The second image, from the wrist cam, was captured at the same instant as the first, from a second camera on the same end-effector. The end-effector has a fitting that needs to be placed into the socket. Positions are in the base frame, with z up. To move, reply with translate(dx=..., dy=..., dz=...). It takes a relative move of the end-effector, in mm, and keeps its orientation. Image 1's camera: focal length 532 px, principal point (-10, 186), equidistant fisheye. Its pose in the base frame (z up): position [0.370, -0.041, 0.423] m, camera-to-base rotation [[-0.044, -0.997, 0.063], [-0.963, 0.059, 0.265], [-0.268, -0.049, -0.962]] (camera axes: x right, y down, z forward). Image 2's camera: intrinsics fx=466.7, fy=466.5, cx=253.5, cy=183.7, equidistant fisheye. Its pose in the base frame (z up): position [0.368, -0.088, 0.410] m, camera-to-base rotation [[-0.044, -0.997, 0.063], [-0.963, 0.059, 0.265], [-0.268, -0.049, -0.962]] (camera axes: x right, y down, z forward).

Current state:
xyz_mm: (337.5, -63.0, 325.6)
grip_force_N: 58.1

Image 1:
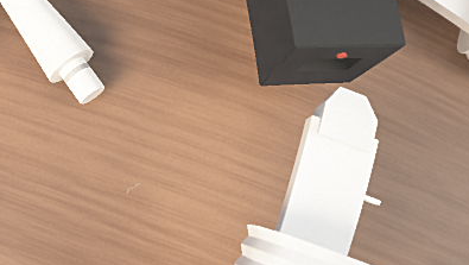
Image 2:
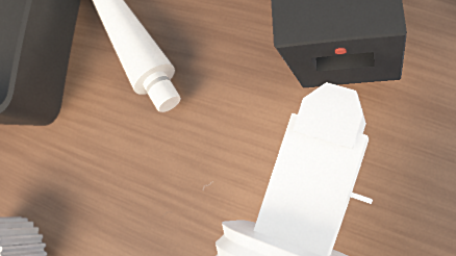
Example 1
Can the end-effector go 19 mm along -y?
translate(dx=0.0, dy=-19.0, dz=0.0)
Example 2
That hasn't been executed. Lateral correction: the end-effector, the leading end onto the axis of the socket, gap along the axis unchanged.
translate(dx=0.0, dy=-0.2, dz=-8.7)
